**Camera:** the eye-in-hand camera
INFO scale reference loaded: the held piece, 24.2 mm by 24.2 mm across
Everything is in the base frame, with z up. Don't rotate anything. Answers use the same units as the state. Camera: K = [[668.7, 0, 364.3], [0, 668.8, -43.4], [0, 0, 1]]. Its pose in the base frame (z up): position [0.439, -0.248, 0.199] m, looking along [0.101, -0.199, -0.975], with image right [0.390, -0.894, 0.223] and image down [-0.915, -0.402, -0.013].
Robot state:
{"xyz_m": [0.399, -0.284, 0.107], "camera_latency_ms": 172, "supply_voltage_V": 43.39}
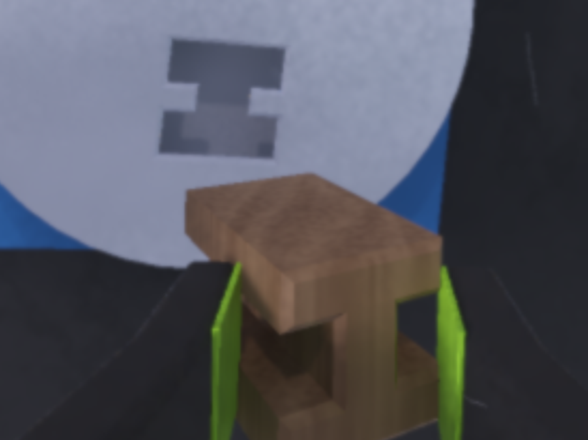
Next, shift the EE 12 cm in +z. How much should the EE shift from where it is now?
[0.000, 0.000, 0.120]
